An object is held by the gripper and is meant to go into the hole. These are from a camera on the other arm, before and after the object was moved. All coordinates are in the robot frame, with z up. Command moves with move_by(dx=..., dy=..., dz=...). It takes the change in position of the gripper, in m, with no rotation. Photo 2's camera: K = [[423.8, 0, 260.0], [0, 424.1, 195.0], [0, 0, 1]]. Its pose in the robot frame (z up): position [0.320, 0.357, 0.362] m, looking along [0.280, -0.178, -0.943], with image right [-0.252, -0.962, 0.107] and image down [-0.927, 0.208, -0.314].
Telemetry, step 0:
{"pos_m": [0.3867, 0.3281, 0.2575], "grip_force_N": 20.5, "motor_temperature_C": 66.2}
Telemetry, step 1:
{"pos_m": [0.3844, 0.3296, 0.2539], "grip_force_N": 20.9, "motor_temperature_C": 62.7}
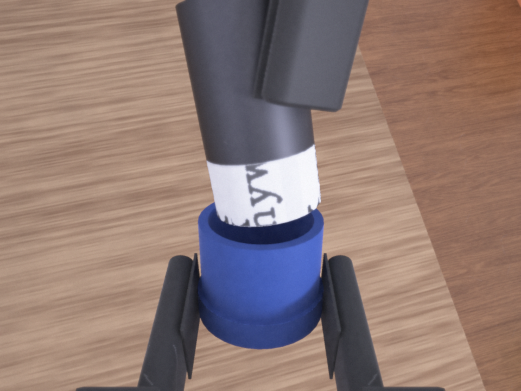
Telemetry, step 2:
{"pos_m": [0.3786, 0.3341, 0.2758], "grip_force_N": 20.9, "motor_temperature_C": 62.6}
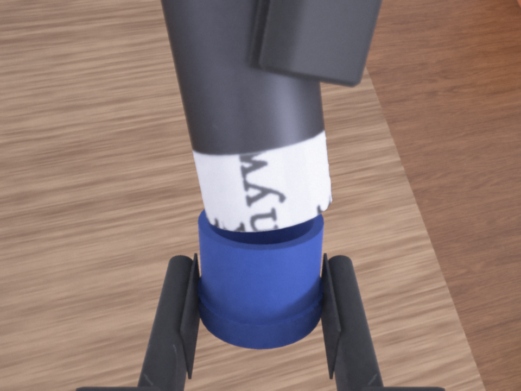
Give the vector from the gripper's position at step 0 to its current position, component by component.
[-0.0081, 0.0060, 0.0183]
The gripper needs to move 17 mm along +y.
move_by(dx=0.0000, dy=0.0170, dz=0.0000)
